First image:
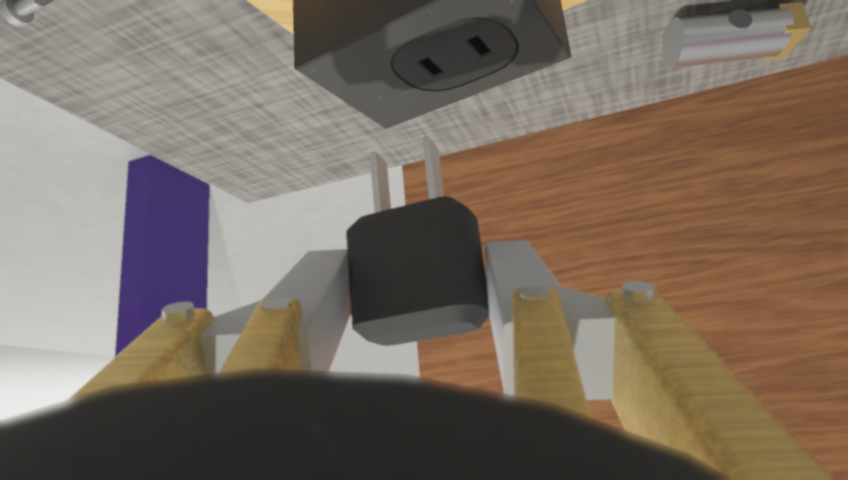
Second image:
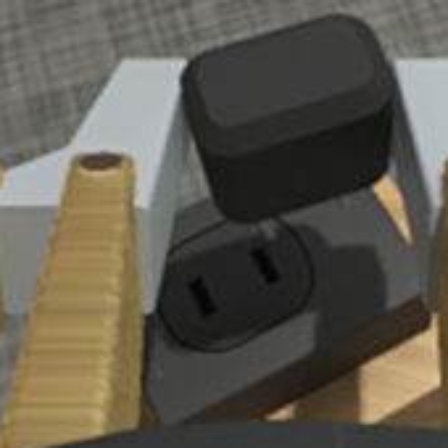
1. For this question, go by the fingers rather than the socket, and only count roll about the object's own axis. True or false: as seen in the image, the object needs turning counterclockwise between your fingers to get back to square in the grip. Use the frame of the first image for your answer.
False
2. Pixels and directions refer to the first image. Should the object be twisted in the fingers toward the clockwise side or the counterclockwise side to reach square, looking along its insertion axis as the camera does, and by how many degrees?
the clockwise side, 17 degrees
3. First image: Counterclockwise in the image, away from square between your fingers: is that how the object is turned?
Yes
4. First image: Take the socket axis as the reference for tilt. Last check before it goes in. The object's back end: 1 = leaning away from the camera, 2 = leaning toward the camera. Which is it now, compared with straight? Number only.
2
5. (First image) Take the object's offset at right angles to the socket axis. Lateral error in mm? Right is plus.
-13.6 mm
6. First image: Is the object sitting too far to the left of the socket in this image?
Yes
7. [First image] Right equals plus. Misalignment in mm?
-13.6 mm
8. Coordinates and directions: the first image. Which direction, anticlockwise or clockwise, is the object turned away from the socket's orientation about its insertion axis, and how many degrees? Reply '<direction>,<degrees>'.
clockwise,10
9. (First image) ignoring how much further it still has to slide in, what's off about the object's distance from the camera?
it's too far
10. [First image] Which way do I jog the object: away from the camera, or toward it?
toward
